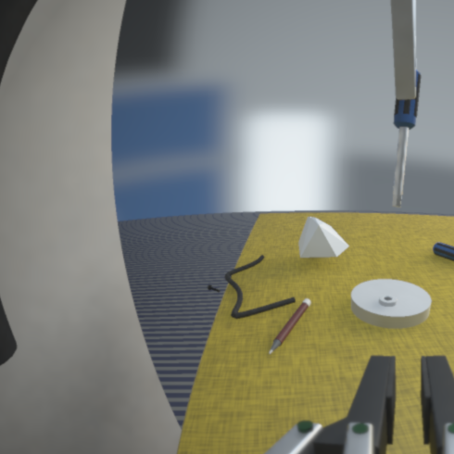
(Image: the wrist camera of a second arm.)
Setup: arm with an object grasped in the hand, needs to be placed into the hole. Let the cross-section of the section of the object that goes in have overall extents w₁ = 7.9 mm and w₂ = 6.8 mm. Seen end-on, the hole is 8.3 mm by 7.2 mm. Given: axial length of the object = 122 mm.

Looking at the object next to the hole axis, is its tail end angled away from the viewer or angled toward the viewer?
Away
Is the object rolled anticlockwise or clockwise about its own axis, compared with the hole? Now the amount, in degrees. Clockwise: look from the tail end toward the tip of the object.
Unclear from this view: probably between 16 degrees clockwise and 33 degrees anticlockwise. A closer look or another angle would help.
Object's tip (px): [396, 206]
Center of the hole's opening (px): [387, 298]
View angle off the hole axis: 63 degrees
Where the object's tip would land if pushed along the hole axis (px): [387, 298]
